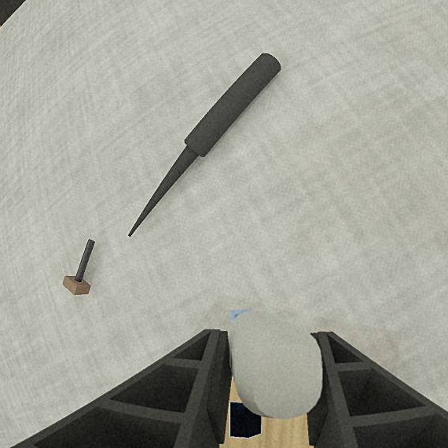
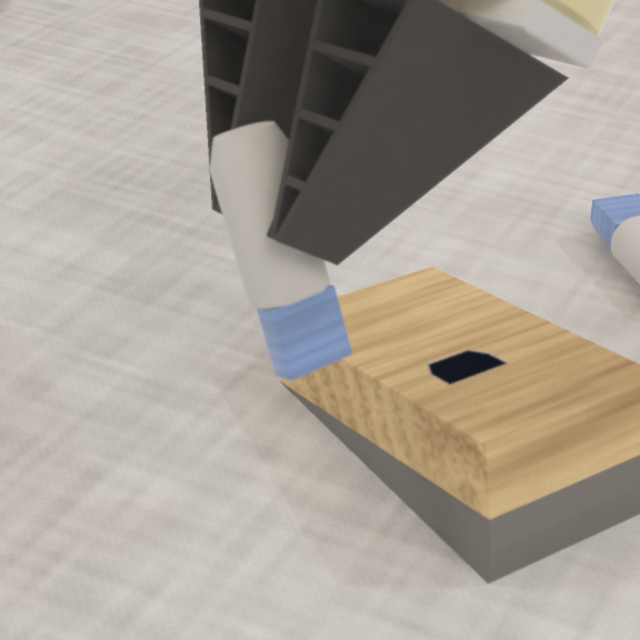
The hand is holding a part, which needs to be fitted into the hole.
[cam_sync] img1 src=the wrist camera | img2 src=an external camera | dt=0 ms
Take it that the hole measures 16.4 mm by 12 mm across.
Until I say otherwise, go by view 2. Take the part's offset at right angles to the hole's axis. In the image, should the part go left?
No
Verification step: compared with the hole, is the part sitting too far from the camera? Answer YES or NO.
NO
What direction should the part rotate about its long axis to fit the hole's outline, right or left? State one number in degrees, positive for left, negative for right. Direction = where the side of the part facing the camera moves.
1
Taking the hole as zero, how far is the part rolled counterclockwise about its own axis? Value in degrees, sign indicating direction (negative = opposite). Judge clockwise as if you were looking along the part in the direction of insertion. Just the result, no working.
1
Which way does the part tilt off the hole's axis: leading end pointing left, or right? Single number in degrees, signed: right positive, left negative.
10
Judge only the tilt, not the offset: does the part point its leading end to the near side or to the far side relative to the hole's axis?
Near side
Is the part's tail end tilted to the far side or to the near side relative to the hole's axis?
Far side
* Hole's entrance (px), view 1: (245, 420)
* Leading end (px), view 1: (247, 333)
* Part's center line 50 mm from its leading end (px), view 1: (285, 379)
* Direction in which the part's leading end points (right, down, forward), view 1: [-0.20, 0.21, 0.96]
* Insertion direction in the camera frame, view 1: [-0.01, 0.14, 0.99]
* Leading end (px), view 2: (309, 364)
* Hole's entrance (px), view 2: (463, 365)
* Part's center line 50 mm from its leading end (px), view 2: (246, 139)
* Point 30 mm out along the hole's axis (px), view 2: (456, 244)
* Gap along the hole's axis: 13 mm
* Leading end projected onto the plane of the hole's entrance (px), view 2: (315, 417)
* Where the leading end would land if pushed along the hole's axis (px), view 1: (250, 325)
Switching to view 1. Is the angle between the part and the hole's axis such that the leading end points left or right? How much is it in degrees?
Left, 10°
